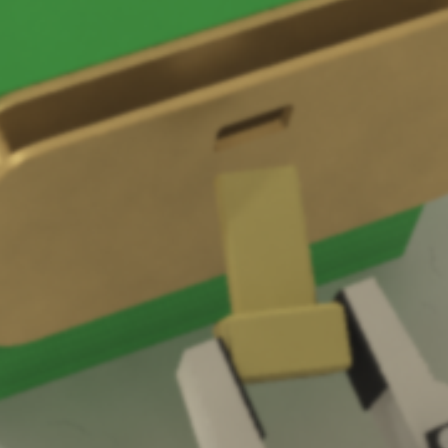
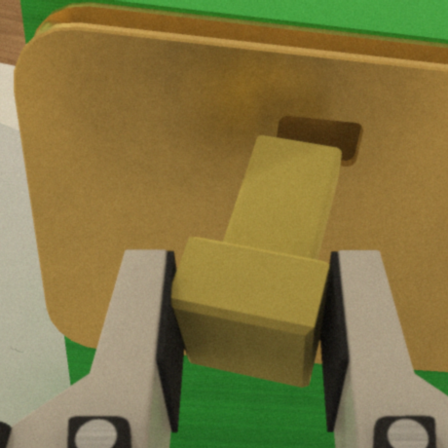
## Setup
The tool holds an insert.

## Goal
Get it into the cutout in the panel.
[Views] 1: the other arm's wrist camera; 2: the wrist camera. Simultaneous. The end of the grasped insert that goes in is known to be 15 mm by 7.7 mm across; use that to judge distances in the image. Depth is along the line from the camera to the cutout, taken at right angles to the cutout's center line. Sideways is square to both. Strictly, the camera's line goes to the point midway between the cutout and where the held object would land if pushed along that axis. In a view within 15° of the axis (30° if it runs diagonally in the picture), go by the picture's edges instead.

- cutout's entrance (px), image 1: (253, 128)
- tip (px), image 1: (255, 172)
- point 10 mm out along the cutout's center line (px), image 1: (276, 169)
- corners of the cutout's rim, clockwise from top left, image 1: (217, 128), (294, 102), (287, 128), (212, 153)
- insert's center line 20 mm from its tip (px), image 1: (270, 278)
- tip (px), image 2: (298, 157)
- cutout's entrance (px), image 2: (318, 142)
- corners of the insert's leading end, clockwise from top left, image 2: (256, 134), (342, 148), (338, 179), (258, 165)
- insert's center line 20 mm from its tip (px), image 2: (271, 249)
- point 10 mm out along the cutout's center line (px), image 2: (323, 167)
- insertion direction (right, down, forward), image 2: [-0.03, -0.69, 0.73]
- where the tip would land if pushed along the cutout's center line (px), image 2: (295, 132)
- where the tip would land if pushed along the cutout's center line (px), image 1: (232, 131)

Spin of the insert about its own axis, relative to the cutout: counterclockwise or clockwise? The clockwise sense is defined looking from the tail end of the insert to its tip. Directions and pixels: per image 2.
counterclockwise

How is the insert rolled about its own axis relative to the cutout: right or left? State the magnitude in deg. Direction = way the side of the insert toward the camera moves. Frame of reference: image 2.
6.0° left

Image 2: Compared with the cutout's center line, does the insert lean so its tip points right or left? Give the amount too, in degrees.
19.5° right

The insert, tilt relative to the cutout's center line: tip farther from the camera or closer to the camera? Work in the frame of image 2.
closer

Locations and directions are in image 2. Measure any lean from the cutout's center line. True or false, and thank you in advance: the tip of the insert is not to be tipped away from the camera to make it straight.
False

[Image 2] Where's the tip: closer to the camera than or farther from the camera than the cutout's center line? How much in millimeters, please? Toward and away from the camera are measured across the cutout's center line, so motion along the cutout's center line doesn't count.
2.8 mm closer
